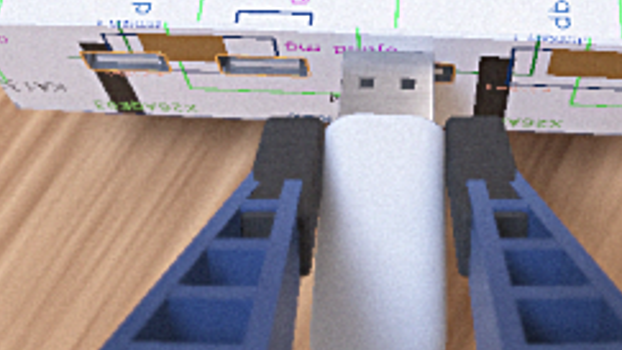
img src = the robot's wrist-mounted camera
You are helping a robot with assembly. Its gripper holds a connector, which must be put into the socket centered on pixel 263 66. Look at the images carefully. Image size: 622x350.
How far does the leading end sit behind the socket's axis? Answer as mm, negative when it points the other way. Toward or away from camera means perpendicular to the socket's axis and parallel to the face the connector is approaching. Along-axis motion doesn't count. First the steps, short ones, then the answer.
Leading end at (388, 60), socket at (263, 66)
Gap along the axis ≈ 0.6 mm
Pushed straight in, it lands at (388, 56)
Its miss has a component of 22.7 px toward the viewer
Scale that way ≈ 3.64 px/mm
Offset = 22.7 / 3.64 = 6.2 mm
=> -6.2
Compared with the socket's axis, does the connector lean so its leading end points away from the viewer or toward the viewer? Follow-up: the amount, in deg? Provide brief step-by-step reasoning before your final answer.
Leading end at (388, 60)
30 mm back along its center line: (380, 260)
If it were straight, that would be at (373, 274)
The difference has a component of 12.7 px toward the viewer
At about 2.67 px/mm, that's 12.7 / 2.67 = 4.8 mm
Its back end leans asin(4.8 / 30) = 9° that way, so its leading end points away from the viewer
=> away, 9°
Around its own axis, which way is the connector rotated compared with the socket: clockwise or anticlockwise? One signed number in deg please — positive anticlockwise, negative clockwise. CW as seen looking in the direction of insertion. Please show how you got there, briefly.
Across its leading end, its midline runs from (343, 59) to (433, 61)
Matched to the socket, that would run from (343, 59) to (433, 60)
So it's rolled about 1° clockwise
=> -1
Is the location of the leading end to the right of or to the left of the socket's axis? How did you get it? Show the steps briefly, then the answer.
Leading end at (388, 60), socket at (263, 66)
Gap along the axis ≈ 0.6 mm
Pushed straight in, it lands at (388, 56)
Its miss has a component of 124.1 px to the right
Scale that way ≈ 7.32 px/mm
Offset = 124.1 / 7.32 = 17.0 mm
=> right
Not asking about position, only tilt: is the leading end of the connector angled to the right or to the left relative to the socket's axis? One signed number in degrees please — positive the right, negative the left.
-1
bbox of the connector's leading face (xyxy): [343, 48, 434, 72]
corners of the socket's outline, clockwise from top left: (216, 55), (305, 58), (308, 76), (222, 73)
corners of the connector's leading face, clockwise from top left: (343, 48), (434, 50), (432, 72), (344, 69)
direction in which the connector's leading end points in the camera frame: [0.03, -0.82, 0.58]
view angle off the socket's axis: 61°
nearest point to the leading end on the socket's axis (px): (262, 70)
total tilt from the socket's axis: 9°
